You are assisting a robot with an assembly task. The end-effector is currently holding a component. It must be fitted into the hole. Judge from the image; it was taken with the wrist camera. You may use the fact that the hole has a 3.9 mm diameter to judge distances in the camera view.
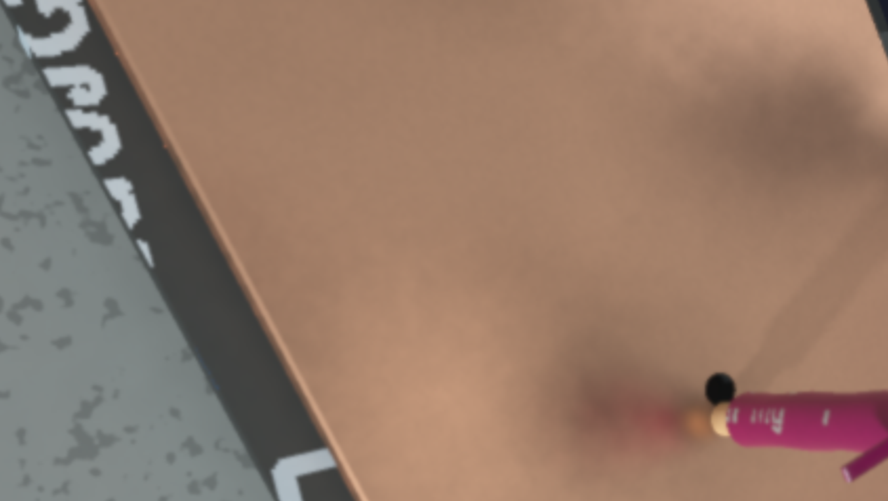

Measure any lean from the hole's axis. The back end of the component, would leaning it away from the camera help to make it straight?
No

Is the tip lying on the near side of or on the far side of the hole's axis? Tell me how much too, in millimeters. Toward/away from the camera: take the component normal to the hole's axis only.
0 mm

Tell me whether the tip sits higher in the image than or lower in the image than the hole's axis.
lower

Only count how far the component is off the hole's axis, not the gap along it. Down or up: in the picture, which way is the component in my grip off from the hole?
down

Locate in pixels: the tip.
[725, 419]

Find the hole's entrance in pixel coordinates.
[720, 389]

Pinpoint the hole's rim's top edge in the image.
[720, 372]

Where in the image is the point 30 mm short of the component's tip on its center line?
[883, 422]

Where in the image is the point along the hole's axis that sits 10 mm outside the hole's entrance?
[762, 388]

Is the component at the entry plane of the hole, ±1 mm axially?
yes

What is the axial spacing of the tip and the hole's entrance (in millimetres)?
1 mm
